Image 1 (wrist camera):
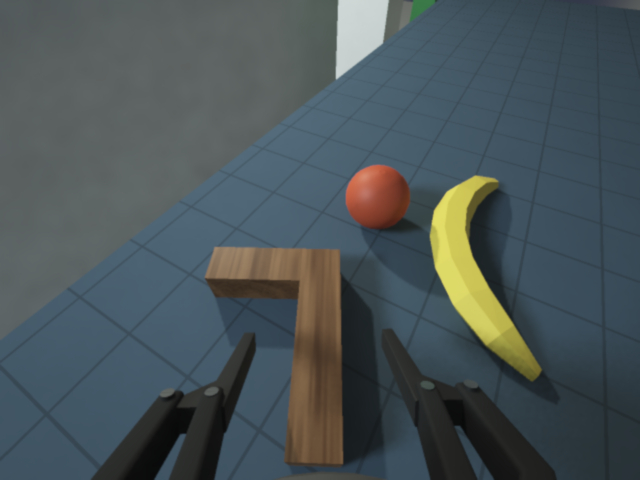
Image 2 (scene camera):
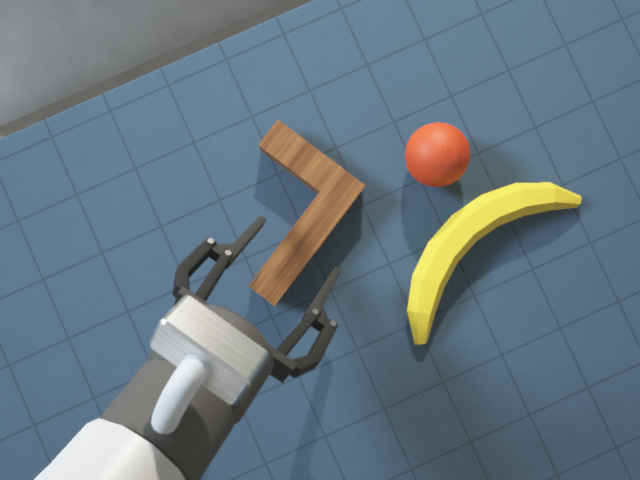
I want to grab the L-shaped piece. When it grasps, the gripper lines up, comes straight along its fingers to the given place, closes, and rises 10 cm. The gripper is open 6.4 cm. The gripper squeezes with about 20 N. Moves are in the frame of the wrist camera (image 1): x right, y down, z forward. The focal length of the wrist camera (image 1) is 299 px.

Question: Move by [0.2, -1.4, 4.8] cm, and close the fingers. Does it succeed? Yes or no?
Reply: Yes

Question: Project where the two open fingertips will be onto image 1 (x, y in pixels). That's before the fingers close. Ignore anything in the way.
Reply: [274, 295] and [370, 293]

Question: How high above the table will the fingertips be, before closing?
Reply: 1.4 cm

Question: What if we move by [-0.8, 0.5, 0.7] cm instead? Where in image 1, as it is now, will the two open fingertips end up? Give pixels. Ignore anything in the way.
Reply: [243, 346] and [363, 342]

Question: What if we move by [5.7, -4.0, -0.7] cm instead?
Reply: [369, 263] and [501, 260]

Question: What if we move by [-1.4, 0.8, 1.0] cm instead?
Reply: [234, 349] and [352, 346]

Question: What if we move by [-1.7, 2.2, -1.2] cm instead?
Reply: [214, 396] and [350, 392]
